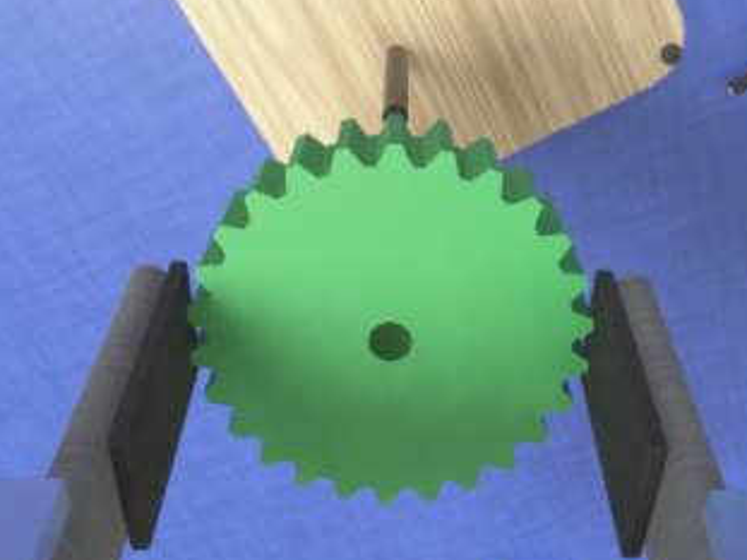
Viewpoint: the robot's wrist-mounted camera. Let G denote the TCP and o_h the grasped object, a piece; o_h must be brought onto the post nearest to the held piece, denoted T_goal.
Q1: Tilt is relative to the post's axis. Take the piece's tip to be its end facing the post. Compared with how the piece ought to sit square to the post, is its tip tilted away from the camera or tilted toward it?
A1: Away from the camera
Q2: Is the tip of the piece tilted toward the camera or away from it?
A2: away
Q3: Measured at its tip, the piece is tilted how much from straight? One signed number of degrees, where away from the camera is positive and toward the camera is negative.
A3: +4°
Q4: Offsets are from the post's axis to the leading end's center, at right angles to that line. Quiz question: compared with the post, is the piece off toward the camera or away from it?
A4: Away from it
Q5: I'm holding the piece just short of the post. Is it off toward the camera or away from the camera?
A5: It's off away from the camera.
